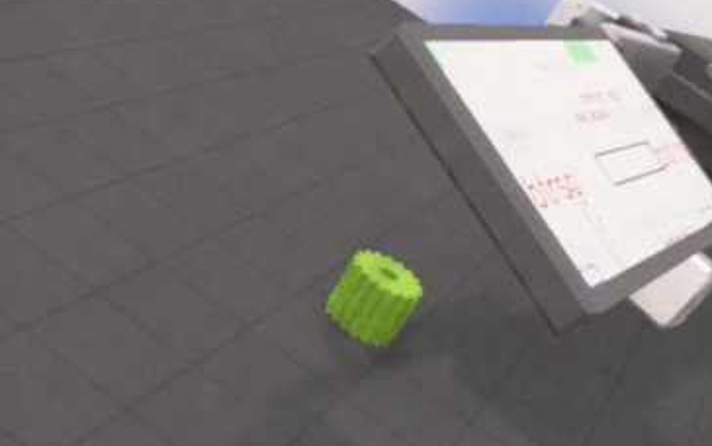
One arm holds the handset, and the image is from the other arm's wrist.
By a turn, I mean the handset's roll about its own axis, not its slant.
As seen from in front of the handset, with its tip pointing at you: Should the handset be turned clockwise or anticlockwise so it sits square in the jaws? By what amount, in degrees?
anticlockwise, 20°
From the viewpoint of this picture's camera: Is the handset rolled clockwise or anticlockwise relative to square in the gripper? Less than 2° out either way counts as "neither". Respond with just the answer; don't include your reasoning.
clockwise
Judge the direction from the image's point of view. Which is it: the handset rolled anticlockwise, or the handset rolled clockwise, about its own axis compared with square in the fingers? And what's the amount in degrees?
clockwise, 20°
